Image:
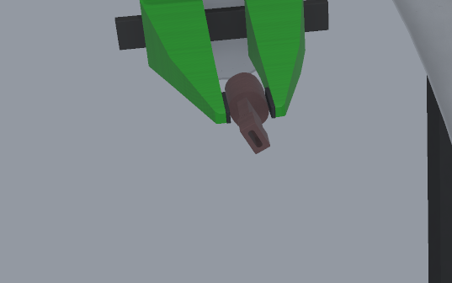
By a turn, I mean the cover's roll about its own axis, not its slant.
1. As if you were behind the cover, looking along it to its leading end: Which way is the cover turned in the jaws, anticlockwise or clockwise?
Clockwise
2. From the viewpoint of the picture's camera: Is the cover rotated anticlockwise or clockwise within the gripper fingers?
Anticlockwise
